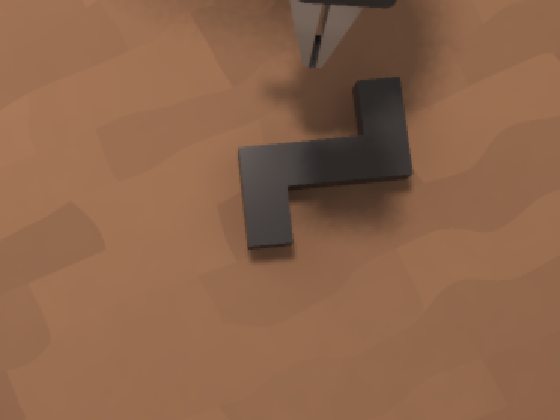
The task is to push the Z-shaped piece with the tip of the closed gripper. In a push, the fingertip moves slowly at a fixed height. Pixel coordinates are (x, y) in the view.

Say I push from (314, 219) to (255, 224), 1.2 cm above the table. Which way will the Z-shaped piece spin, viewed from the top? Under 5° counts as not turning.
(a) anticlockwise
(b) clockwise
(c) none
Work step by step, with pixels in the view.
In the view, it goes mostly left.
The center of mass is at (323, 163).
The push's line passes below the center of mass.
Pushing left, below the center of mass, turns it clockwise.
Answer: b
